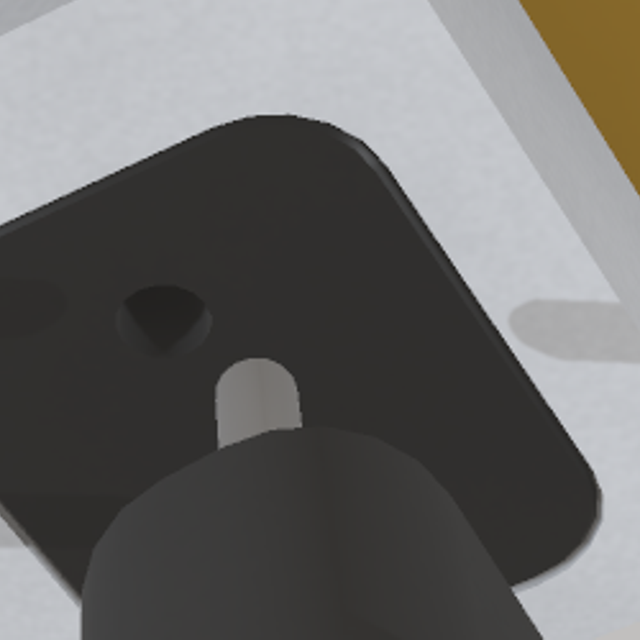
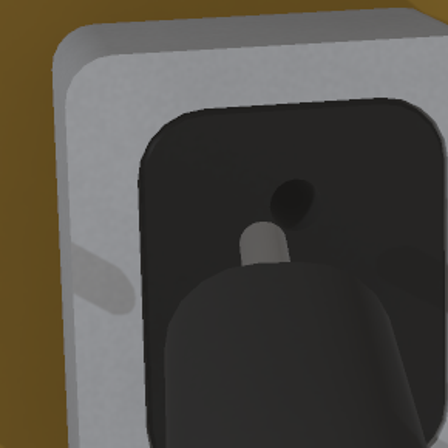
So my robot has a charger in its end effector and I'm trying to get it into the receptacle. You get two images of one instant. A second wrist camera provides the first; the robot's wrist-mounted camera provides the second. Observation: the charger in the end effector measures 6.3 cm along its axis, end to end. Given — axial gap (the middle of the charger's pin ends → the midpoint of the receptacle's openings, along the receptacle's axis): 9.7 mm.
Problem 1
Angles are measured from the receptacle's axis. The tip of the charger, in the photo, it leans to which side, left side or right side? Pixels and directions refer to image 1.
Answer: left
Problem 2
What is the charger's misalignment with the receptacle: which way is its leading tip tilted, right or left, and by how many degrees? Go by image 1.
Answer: Left, 2 degrees
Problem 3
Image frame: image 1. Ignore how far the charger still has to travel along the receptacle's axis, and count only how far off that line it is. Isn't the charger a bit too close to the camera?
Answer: Yes
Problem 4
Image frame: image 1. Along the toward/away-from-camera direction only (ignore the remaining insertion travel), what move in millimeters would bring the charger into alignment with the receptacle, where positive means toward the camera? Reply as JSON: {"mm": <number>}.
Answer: {"mm": -2.1}
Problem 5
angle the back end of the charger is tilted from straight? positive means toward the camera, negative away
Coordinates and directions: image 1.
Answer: +13°
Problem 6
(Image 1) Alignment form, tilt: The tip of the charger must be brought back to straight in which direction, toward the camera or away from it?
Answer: The tip must be brought back 13° toward the camera.
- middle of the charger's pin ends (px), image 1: (343,520)
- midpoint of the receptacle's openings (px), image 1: (245,429)
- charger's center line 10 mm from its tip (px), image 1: (359,629)
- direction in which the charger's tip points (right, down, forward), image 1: [-0.02, -0.32, 0.95]
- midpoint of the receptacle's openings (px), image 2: (297,295)
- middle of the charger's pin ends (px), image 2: (263,329)
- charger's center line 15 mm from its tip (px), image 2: (276,422)
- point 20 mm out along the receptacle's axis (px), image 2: (348,369)
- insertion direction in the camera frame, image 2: [-0.15, -0.14, 0.98]
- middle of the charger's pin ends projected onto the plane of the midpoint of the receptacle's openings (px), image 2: (243,295)
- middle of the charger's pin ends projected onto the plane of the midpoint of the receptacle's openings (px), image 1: (334,398)
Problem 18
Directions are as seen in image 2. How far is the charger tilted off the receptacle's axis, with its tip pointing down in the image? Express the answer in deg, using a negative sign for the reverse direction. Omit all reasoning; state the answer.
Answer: -11
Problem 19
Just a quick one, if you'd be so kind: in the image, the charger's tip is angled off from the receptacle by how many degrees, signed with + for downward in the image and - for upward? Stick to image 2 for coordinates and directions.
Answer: -11°
